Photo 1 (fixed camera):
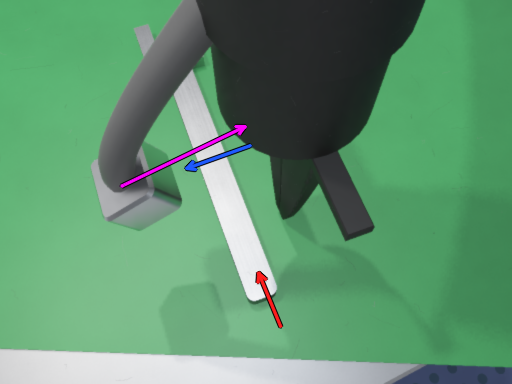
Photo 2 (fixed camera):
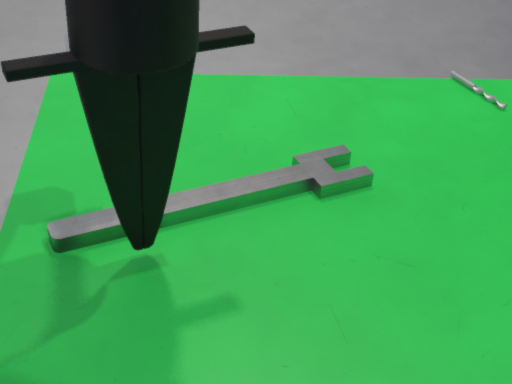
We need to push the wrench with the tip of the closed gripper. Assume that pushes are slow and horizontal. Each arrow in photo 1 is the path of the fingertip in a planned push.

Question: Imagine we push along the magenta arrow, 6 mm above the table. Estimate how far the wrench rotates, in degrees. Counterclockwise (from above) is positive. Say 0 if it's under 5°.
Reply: 19
